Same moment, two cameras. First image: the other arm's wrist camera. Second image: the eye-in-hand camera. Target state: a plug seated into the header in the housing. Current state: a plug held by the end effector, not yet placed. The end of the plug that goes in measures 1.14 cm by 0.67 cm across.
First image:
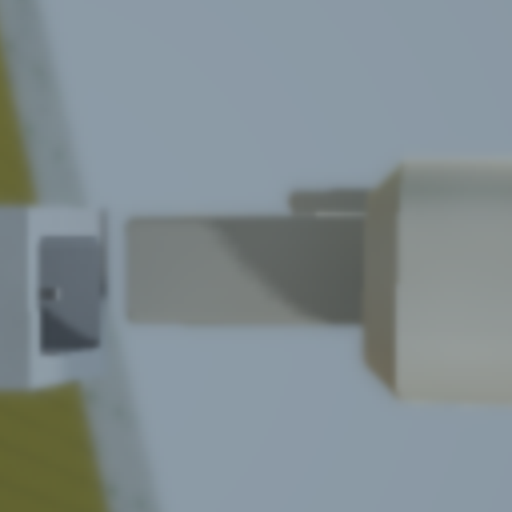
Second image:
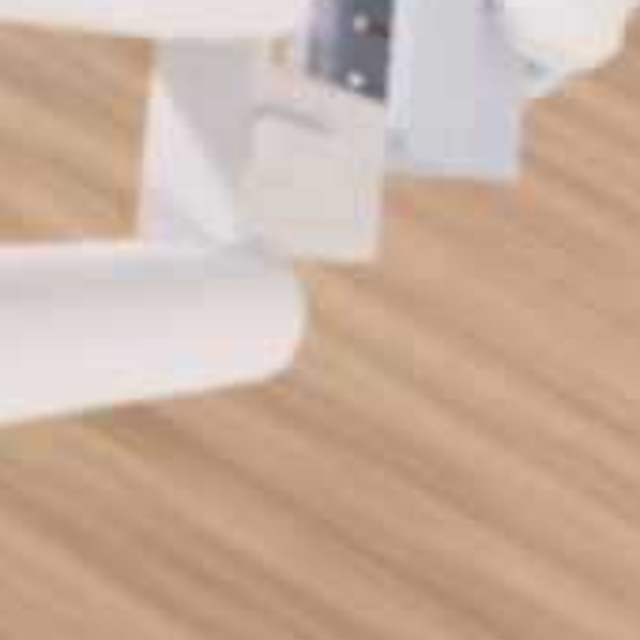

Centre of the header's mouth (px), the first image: [70, 294]
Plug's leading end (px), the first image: [153, 268]
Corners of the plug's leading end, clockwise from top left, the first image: [123, 215], [179, 215], [181, 316], [124, 325]
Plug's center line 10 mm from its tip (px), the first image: [307, 267]
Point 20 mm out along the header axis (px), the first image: [408, 293]
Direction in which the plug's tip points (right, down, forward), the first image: [-0.92, 0.00, 0.39]
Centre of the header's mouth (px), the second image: [349, 48]
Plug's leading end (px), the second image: [341, 181]
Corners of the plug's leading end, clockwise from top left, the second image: [307, 102], [390, 104], [376, 263], [292, 258]
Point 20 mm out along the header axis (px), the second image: [211, 2]
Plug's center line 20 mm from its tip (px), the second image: [199, 140]
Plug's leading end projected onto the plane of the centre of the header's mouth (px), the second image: [355, 184]
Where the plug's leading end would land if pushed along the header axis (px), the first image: [119, 268]
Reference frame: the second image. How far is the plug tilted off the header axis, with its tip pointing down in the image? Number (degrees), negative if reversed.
2
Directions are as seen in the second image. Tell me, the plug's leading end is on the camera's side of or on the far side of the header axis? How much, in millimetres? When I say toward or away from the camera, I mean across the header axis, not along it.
Camera's side, 3.3 mm
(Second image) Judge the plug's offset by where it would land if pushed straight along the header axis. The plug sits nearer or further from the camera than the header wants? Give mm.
Nearer, 3.3 mm.
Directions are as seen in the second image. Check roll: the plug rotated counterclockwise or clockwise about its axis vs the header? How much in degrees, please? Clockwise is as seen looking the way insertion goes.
Counterclockwise, 1°
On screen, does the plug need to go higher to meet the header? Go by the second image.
Yes
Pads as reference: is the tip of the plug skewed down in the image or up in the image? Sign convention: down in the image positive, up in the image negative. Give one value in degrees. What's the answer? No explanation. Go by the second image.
7
